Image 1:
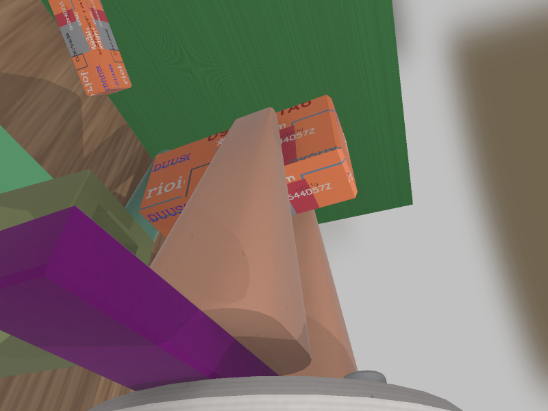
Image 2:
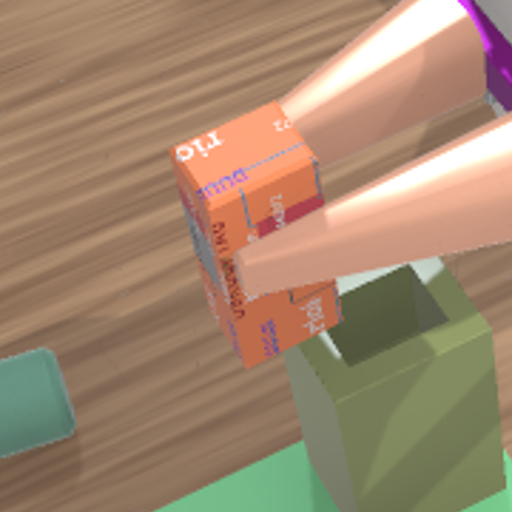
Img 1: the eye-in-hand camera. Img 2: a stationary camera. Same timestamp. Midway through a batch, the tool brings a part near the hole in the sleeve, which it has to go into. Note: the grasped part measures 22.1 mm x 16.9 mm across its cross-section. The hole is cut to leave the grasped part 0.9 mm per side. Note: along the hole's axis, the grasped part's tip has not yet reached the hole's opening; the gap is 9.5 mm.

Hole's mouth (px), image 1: (105, 261)
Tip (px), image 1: (163, 201)
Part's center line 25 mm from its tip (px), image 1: (239, 177)
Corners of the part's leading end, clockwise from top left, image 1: (154, 160), (182, 193), (171, 243), (138, 212)
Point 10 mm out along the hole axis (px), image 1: (140, 254)
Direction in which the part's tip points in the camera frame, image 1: [-0.92, 0.27, 0.27]
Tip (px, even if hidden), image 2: (276, 318)
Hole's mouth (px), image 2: (379, 314)
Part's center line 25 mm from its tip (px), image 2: (261, 247)
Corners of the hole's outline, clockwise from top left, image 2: (310, 308), (409, 263), (449, 320), (349, 367)
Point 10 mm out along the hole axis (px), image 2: (374, 284)
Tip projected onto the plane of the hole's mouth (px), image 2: (283, 346)
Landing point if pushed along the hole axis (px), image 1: (134, 208)

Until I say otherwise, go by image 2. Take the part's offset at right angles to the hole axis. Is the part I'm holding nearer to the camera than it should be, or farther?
It's nearer than it should be.

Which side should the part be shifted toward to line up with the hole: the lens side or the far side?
the far side

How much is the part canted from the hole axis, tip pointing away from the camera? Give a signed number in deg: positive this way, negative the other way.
4

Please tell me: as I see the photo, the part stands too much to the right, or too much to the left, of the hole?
Too much to the left

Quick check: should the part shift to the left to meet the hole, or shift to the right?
It should shift to the right.

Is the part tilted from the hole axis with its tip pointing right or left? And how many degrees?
1 deg left
